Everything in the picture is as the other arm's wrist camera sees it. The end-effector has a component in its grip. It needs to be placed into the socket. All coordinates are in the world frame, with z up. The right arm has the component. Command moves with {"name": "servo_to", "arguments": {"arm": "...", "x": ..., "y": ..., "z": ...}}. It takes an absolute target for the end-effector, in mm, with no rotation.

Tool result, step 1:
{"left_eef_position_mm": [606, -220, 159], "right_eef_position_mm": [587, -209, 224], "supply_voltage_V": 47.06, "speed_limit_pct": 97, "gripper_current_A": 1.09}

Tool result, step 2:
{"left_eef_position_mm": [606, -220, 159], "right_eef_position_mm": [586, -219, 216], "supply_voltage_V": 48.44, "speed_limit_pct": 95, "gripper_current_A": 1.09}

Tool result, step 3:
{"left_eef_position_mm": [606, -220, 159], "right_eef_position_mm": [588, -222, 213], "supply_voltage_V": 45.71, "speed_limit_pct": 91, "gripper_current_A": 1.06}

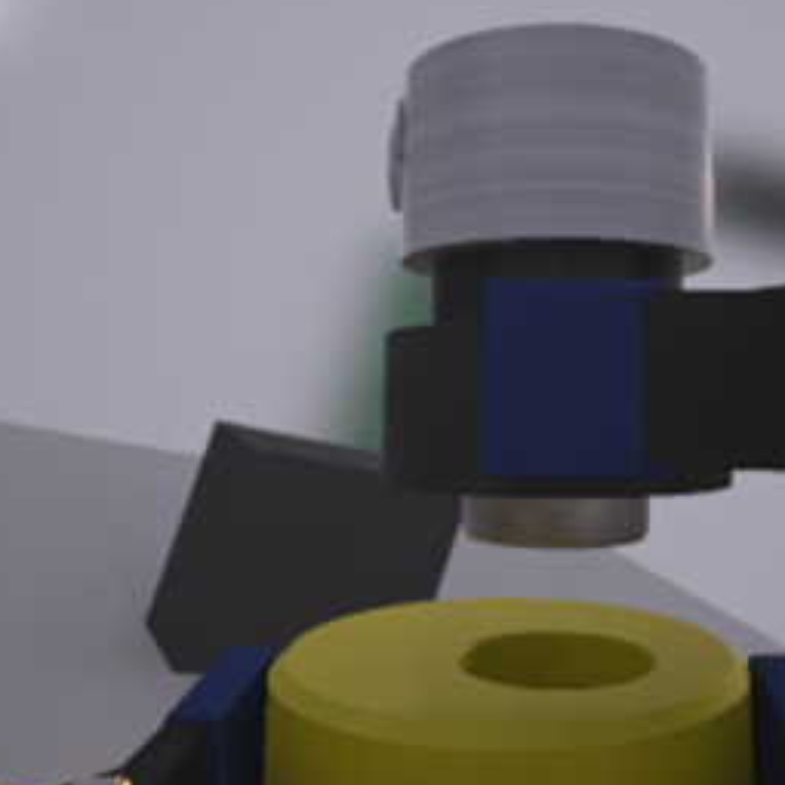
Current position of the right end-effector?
[588, -222, 213]
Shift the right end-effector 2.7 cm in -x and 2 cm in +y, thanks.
{"name": "servo_to", "arguments": {"arm": "right", "x": 561, "y": -202, "z": 213}}
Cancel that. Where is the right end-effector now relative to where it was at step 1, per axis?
[1, -13, -11]
